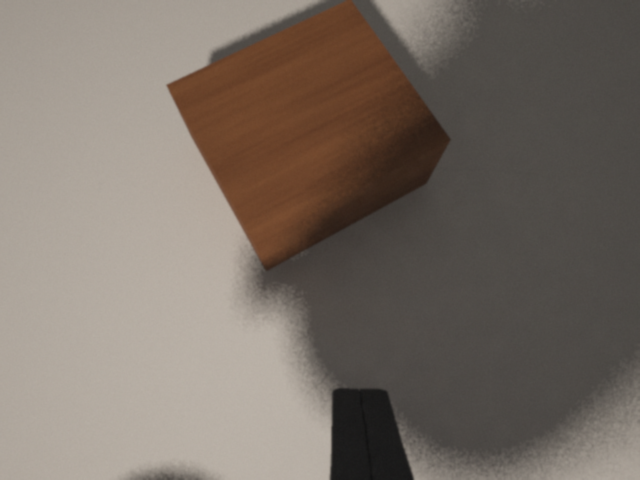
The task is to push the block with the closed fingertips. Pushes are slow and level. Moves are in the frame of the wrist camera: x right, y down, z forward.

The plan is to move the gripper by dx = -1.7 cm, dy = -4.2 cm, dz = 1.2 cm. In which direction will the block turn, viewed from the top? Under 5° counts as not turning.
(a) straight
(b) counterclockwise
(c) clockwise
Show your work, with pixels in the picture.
The push goes from [358, 396] to [286, 211].
In the picture, it goes mostly up.
The center of mass is at [307, 138]. Projected to the push's height, it's at [307, 144].
The push's line passes left of the center of mass.
Pushing up, left of the center of mass, turns it clockwise.
Answer: c

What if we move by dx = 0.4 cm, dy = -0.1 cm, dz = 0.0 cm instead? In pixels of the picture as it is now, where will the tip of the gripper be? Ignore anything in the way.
[378, 389]

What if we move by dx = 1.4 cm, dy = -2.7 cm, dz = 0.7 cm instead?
[416, 271]

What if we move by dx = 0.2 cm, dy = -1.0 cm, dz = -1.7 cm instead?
[374, 368]

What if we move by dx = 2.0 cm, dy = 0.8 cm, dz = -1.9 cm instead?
[477, 474]
